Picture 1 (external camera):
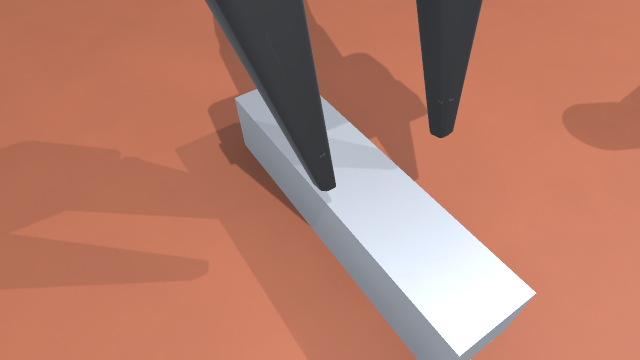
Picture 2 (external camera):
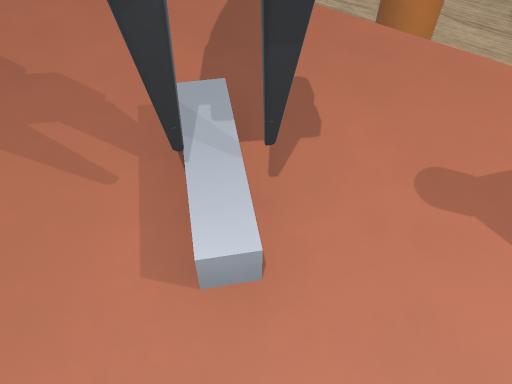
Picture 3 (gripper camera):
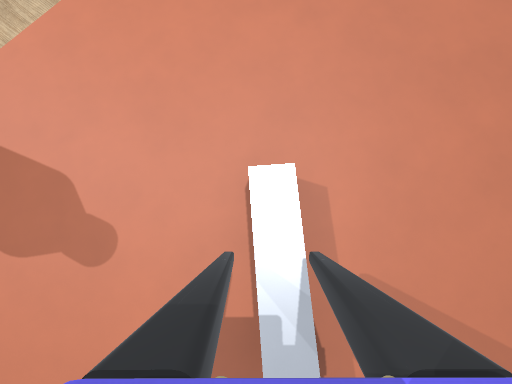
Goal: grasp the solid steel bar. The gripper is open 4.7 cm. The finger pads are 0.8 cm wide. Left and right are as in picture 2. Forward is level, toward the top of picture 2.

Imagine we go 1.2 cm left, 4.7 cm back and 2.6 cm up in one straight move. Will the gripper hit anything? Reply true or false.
false
